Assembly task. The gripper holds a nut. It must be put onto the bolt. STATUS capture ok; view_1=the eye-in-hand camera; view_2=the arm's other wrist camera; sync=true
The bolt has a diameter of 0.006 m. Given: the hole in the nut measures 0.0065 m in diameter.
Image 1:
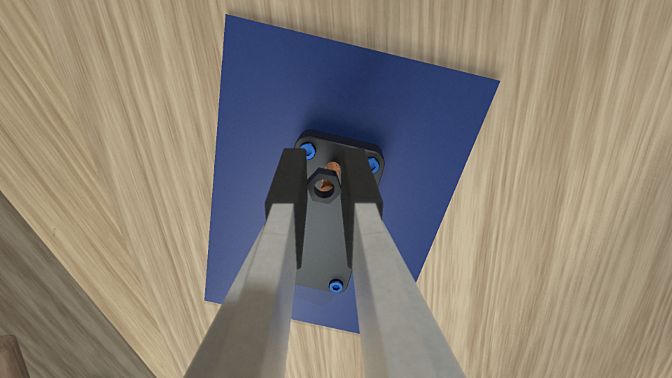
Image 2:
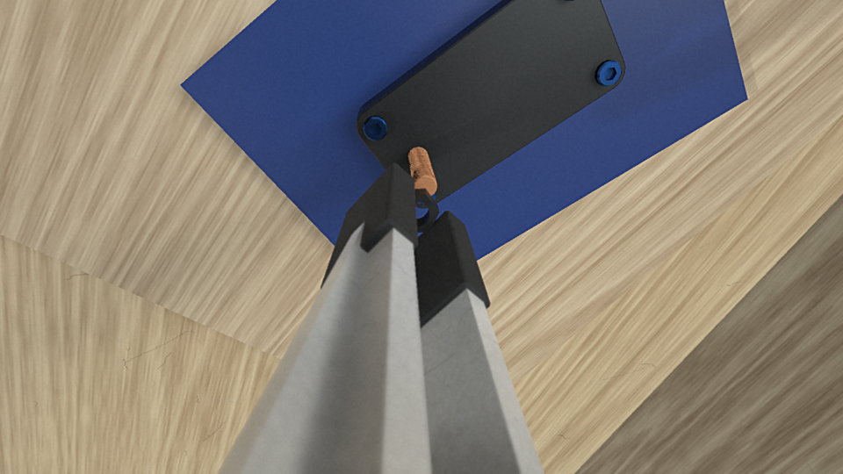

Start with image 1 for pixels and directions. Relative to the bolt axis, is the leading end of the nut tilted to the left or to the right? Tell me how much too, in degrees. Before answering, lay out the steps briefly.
Leading end at (324, 182)
10 mm back along its center line: (324, 196)
If it were straight, that would be at (321, 195)
The difference has a component of 3.1 px to the right
At about 3.41 px/mm, that's 3.1 / 3.41 = 0.9 mm
Its back end leans asin(0.9 / 10) = 5° that way, so its leading end points to the left
So: 5° left
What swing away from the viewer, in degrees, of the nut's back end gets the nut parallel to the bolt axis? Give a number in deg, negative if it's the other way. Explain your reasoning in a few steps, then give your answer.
If it were straight, the nut would be seen about 24° from end-on
It's seen about 24° from end-on
Its back end leans 24 - 24 = 0°
So: 0
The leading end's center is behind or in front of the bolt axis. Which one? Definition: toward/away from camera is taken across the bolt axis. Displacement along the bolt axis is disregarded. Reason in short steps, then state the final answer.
Image 1: leading end at (324, 182), bolt at (328, 193)
Image 2: leading end at (415, 206), bolt at (425, 187)
Let g be the gap along the axis, d the offset away from image 1's camera, and s the offset to the right in image 1
s ≈ -2.0 mm
In image 1 it looks -3.4 mm out along the axis: 0.43 g + 0.9 d + 0.02 s = -3.4
In image 2 it looks 4.2 mm out along the axis: 0.4 g - 0.36 d - 0.84 s = 4.2
Solving: g = 2.1 mm, d = -4.7 mm
So: In front
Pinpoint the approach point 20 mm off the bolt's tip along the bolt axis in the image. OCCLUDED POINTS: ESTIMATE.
(322, 224)
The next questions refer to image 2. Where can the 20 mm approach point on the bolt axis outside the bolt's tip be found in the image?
(434, 225)
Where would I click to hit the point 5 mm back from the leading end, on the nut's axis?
(416, 214)
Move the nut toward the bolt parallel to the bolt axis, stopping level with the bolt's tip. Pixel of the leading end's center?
(415, 203)
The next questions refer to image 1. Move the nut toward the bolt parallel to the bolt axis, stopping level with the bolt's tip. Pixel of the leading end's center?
(324, 179)
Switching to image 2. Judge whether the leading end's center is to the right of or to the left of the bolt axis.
Left
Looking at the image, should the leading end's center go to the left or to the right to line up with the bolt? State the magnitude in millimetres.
3.3 mm right
